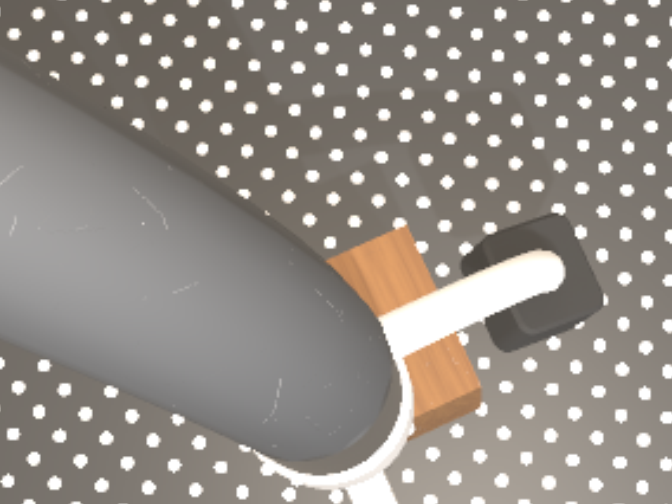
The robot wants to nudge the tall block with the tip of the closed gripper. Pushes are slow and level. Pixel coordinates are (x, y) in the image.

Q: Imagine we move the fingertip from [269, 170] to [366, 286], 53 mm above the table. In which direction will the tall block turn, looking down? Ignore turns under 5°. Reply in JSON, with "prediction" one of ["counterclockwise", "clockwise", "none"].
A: {"prediction": "none"}
